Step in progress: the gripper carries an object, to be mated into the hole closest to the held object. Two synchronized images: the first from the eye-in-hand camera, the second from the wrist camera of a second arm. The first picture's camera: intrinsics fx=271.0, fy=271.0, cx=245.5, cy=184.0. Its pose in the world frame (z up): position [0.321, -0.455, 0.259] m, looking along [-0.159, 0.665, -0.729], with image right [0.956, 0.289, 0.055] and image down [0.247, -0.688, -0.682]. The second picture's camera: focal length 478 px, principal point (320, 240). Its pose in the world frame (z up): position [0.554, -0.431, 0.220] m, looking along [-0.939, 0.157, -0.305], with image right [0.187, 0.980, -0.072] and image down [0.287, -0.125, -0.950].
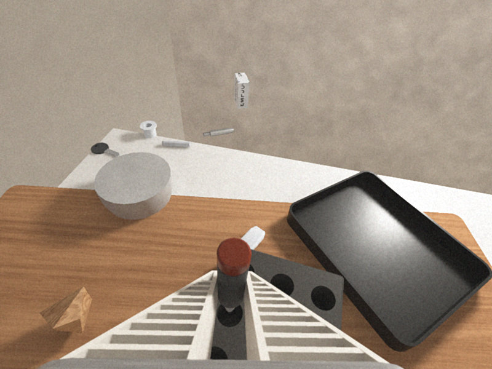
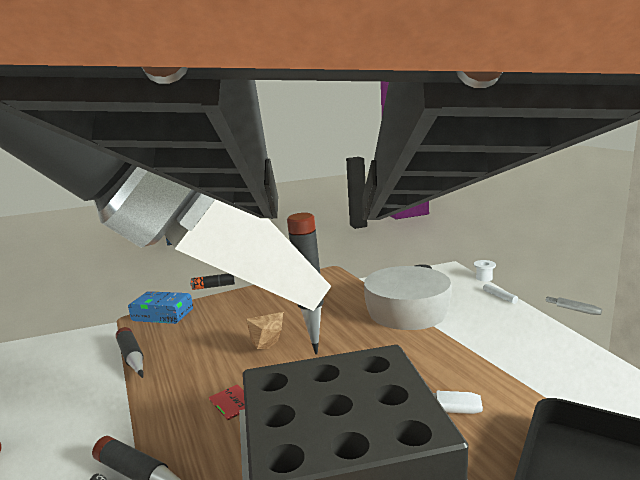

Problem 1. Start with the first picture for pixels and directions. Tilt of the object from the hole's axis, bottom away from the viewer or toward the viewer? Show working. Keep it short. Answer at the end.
If it were straight, the object would be seen about 18° from end-on
It's seen about 16° from end-on
Its back end leans 18 - 16 = 2° toward the viewer, so its bottom points away from the viewer
=> away
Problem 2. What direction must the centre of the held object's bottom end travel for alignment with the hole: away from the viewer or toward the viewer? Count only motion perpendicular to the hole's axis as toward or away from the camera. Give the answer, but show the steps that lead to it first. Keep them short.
The first picture: bottom at (229, 312), hole at (229, 312)
The second picture: bottom at (316, 353), hole at (324, 372)
Let g be the gap along the axis, d the offset away from the first picture's camera, and s the offset to the right in the first picture
s ≈ -0.3 mm
In the first picture it looks 0.5 mm out along the axis: 0.3 g + 0.95 d = 0.5
In the second picture it looks 11.4 mm out along the axis: 0.84 g + 0.24 d - 0.49 s = 11.4
Solving: g = 14.6 mm, d = -4.1 mm
=> away
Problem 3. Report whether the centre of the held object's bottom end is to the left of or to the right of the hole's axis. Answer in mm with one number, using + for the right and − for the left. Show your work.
Bottom at (229, 312), hole at (229, 312)
Gap along the axis ≈ 14.7 mm
Pushed straight in, it lands at (229, 319)
Its miss has a component of 0.4 px to the left
Scale that way ≈ 1.39 px/mm
Offset = 0.4 / 1.39 = 0.3 mm
=> -0.3
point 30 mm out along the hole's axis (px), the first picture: (230, 297)
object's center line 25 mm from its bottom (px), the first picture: (230, 299)
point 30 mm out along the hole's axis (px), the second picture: (320, 329)
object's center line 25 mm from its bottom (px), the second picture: (312, 317)
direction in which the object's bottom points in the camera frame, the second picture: [0.10, 0.94, 0.33]
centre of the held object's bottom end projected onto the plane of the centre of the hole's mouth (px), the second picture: (318, 374)
